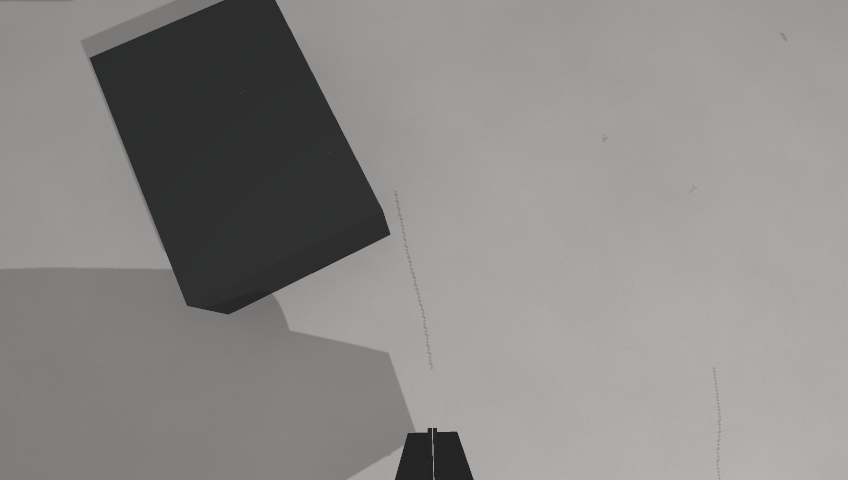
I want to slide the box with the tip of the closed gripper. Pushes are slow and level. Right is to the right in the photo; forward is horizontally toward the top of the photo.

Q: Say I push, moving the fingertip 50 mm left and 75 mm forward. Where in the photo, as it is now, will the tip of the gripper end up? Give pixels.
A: (249, 161)

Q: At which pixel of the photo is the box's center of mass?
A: (247, 150)

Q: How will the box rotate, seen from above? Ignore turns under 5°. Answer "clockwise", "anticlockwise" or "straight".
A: straight
